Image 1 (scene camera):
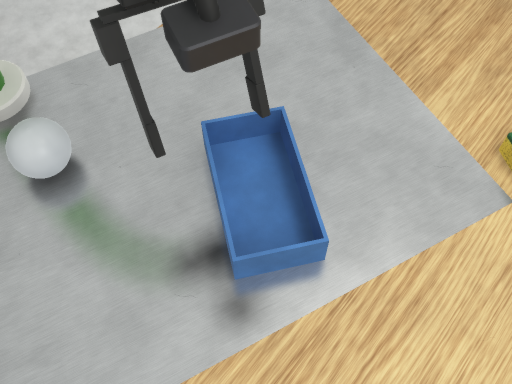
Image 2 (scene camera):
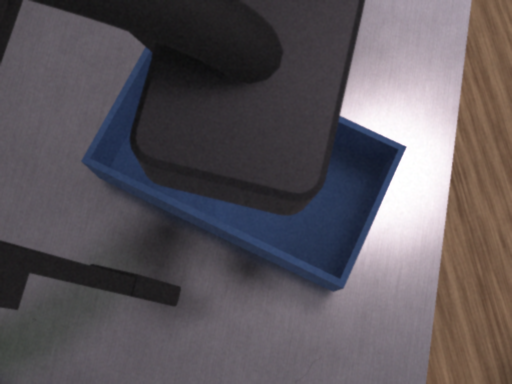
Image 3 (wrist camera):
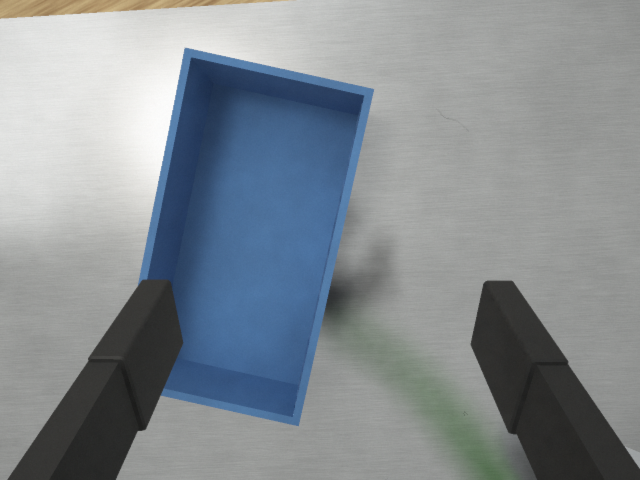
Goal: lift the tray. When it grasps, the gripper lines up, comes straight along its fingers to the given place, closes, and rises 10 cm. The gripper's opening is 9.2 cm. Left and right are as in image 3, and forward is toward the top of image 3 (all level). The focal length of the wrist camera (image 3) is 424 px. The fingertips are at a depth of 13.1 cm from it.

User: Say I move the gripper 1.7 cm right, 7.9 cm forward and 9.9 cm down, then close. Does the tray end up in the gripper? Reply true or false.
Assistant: true

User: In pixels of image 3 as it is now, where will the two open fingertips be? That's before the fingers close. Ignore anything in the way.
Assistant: (272, 124) and (445, 123)
